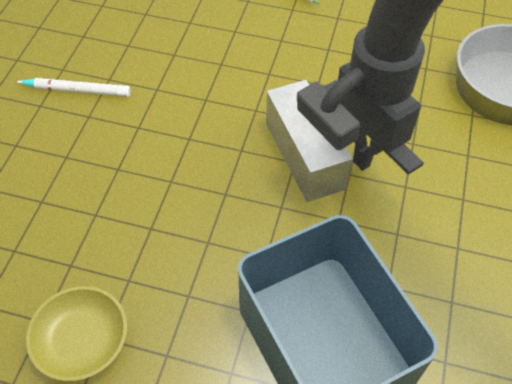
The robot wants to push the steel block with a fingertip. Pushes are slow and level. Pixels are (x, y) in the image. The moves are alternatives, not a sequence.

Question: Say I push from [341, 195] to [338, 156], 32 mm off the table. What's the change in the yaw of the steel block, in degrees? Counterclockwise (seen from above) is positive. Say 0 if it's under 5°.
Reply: 16

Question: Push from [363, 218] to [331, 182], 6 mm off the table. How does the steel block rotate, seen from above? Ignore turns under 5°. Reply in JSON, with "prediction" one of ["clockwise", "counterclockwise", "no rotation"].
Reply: {"prediction": "no rotation"}

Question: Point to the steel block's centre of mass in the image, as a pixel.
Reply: [306, 140]
